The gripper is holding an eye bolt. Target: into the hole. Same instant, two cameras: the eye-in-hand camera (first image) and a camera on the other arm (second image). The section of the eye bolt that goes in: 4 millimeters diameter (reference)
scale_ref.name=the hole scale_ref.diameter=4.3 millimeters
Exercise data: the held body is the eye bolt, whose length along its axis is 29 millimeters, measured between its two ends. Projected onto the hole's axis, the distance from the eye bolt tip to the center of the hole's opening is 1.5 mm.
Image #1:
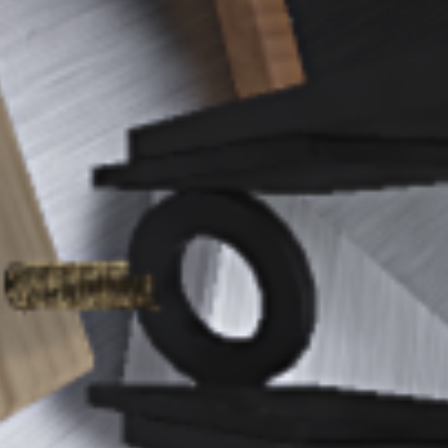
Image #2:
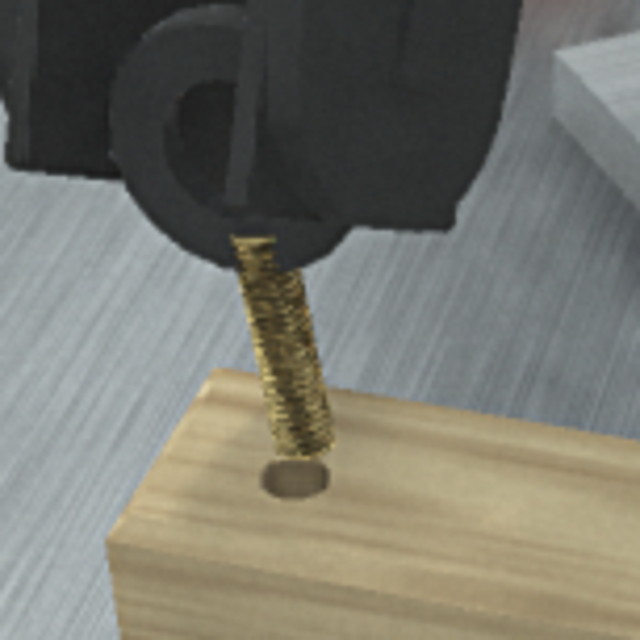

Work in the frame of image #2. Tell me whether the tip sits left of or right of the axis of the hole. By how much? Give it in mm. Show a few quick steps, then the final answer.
Tip at (306, 446), hole at (295, 477)
Gap along the axis ≈ 1.5 mm
Pushed straight in, it lands at (308, 464)
Its miss has a component of 14.0 px right
Scale that way ≈ 15.94 px/mm
Offset = 14.0 / 15.94 = 0.9 mm
Answer: 0.9 mm right
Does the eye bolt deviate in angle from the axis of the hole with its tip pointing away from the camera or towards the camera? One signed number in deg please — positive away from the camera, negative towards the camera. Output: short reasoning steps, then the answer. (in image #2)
Tip at (306, 446)
20 mm back along its center line: (243, 151)
If it were straight, that would be at (284, 172)
The difference has a component of 29.5 px away from the camera
At about 9.19 px/mm, that's 29.5 / 9.19 = 3.2 mm
Its tail end leans asin(3.2 / 20) = 9° that way, so its tip points towards the camera
Answer: -9
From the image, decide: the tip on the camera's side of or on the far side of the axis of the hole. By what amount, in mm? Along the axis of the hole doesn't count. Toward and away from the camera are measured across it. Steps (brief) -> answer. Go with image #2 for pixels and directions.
Image #2: tip at (306, 446), hole at (295, 477)
Image #1: tip at (23, 285), hole at (21, 287)
Let g be the gap along the axis, d the offset away from image #2's camera, and s the offset to the right in image #2
s ≈ 0.9 mm
In image #2 it looks 1.9 mm out along the axis: 0.78 g + 0.62 d = 1.9
In image #1 it looks 0.2 mm out along the axis: 0.77 g - 0.54 d - 0.33 s = 0.2
Solving: g = 1.5 mm, d = 1.2 mm
Answer: 1.2 mm to the far side
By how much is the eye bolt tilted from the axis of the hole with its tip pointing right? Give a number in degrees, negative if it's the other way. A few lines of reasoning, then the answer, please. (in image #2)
Tip at (306, 446)
20 mm back along its center line: (243, 151)
If it were straight, that would be at (284, 172)
The difference has a component of 39.6 px left
At about 17.34 px/mm, that's 39.6 / 17.34 = 2.3 mm
Its tail end leans asin(2.3 / 20) = 7° that way, so its tip points right
Answer: 7
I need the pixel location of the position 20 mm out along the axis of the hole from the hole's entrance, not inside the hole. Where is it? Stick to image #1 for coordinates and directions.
(213, 241)
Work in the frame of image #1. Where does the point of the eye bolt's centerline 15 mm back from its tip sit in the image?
(163, 287)
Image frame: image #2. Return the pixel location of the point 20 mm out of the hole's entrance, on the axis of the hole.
(271, 206)
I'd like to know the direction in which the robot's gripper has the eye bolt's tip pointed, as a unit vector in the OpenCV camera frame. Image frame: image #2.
[0.10, 0.81, 0.57]
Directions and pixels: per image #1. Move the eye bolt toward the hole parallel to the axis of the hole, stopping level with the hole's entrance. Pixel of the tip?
(10, 288)
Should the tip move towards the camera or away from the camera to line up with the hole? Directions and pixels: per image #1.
away
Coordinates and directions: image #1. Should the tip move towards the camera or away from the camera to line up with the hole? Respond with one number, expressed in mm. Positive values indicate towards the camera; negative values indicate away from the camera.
-1.5
